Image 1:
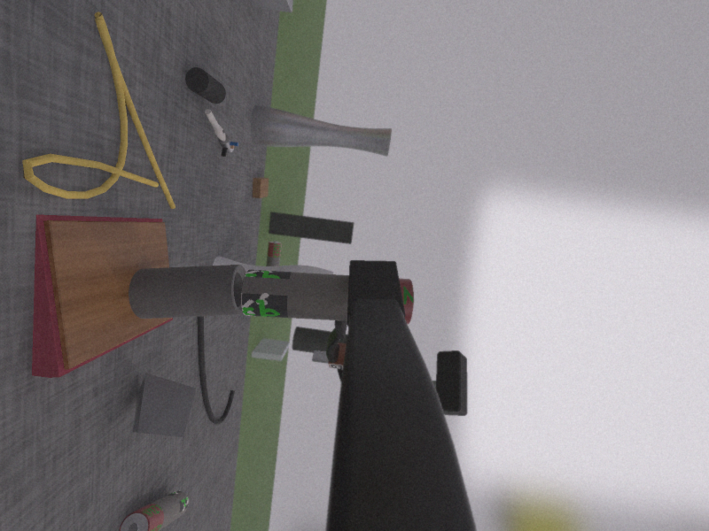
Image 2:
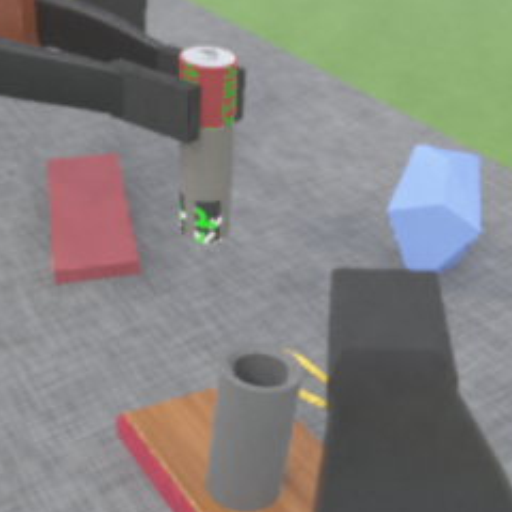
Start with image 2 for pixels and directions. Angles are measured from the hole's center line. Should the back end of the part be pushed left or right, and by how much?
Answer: Right, 4°

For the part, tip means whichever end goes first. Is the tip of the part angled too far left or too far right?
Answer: Too far right

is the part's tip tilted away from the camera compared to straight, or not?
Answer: yes

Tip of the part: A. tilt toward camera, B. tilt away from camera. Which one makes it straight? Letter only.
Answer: A

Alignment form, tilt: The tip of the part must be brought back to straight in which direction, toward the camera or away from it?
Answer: The tip must be brought back 6° toward the camera.

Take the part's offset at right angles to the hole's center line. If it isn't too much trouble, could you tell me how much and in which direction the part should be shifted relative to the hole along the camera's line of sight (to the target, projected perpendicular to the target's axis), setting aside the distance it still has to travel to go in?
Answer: 51.1 mm toward the camera

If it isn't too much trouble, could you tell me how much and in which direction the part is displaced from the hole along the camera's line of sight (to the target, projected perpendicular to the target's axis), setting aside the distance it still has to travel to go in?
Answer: 51.1 mm away from the camera

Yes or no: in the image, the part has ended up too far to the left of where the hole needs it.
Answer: Yes
